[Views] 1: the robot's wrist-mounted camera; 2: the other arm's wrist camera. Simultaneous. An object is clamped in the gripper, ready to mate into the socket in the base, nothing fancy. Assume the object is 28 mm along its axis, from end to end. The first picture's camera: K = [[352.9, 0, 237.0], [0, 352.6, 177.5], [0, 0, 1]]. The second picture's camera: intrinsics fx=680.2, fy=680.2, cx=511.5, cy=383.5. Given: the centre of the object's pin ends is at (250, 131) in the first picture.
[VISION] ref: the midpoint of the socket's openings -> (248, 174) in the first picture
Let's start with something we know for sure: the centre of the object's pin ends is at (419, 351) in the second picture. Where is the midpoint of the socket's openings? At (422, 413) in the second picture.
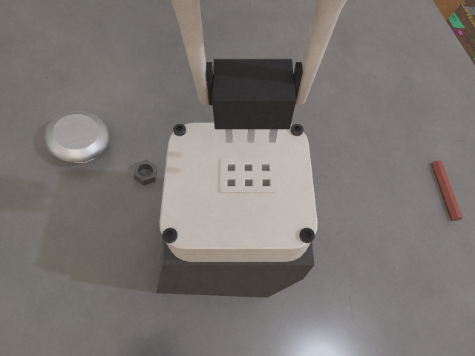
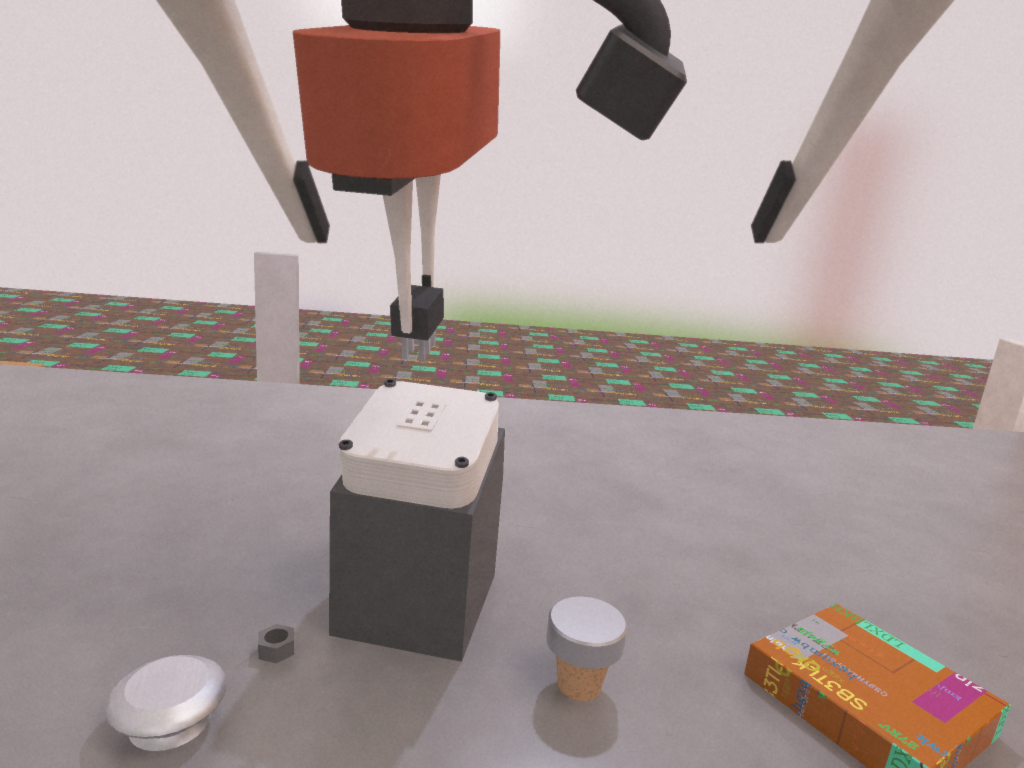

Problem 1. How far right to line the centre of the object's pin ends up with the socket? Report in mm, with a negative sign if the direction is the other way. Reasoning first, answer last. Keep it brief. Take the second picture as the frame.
Tip at (419, 351), socket at (422, 413)
Gap along the axis ≈ 34.1 mm
Pushed straight in, it lands at (421, 413)
Its miss has a component of 0.9 px left
Scale that way ≈ 2.05 px/mm
Offset = 0.9 / 2.05 = 0.4 mm
Answer: 0.4

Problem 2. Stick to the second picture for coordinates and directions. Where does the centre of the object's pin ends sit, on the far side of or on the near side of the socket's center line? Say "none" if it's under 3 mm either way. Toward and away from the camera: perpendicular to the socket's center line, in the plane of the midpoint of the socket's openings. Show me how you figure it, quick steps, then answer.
The second picture: tip at (419, 351), socket at (422, 413)
The first picture: tip at (250, 131), socket at (248, 174)
Let g be the gap along the axis, d the offset away from the second picture's camera, and s the offset to the right in the second picture
s ≈ -0.4 mm
In the second picture it looks 28.7 mm out along the axis: 0.84 g + 0.54 d = 28.7
In the first picture it looks -0.2 mm across the axis (right is positive): 0.92 d + 0.38 s = -0.2
Solving: g = 34.2 mm, d = -0.1 mm
Answer: none

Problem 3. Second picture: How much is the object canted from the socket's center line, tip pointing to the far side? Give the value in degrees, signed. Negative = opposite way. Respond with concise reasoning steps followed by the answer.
If it were straight, the object would be seen about 63° from end-on
It's seen about 63° from end-on
Its tail end leans 63 - 63 = 0°
Answer: 0
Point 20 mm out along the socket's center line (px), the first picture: (249, 151)
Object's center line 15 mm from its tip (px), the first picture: (252, 105)
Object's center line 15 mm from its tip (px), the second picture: (418, 322)
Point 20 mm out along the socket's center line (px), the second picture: (421, 377)
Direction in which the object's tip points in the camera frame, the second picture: [-0.04, 0.87, 0.50]
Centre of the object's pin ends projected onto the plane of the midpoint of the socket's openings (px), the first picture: (248, 173)
